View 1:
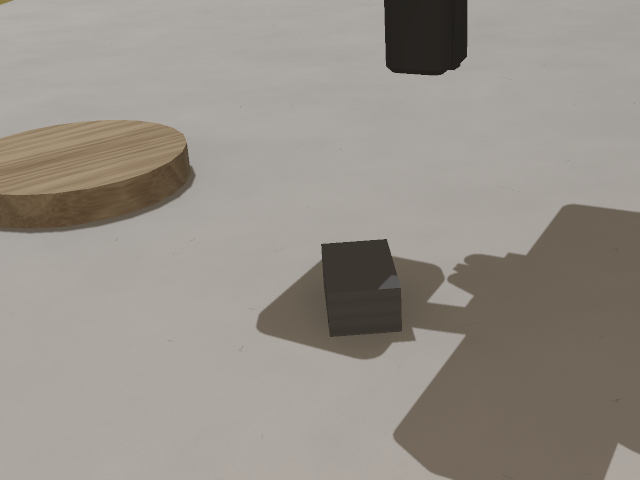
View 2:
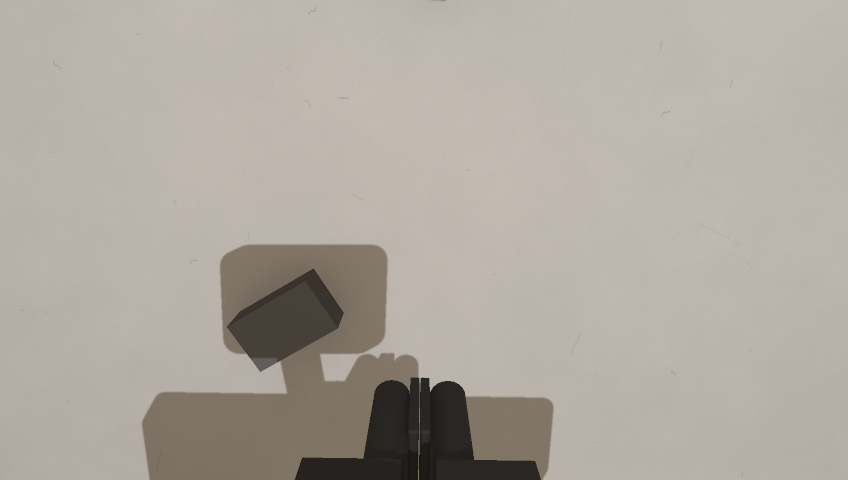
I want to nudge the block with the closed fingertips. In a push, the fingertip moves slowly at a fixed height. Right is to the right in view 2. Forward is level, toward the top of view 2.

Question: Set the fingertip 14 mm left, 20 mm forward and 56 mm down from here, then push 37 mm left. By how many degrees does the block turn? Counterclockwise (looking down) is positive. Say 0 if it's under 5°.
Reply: 46
